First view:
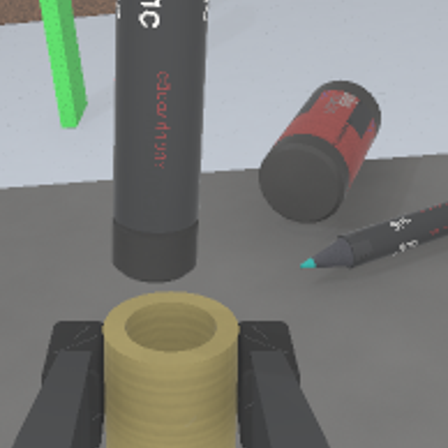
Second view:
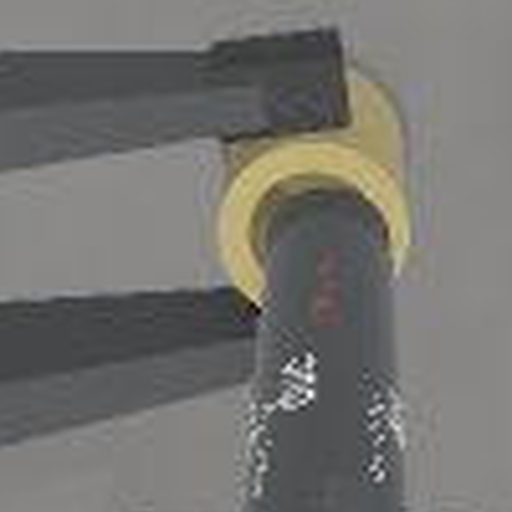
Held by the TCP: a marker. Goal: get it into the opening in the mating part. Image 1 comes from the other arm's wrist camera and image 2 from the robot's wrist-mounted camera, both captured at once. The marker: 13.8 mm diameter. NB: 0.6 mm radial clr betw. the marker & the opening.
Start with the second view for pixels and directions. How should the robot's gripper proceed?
Move the marker 1.8 mm to the left and 3.0 mm further from the camera. Then slide it straight in.
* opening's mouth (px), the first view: (170, 325)
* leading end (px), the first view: (154, 264)
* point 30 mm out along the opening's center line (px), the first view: (170, 153)
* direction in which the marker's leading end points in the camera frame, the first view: [-0.03, 0.96, 0.28]
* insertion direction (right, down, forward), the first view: [0.00, 0.96, 0.28]
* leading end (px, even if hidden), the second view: (329, 240)
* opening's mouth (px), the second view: (313, 233)
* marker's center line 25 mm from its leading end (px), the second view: (327, 343)
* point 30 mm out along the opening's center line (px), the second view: (309, 342)
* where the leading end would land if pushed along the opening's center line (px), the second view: (329, 209)
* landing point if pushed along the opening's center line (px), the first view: (154, 318)

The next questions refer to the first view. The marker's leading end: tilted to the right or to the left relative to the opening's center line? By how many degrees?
2° left

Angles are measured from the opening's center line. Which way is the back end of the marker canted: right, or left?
It's canted right.
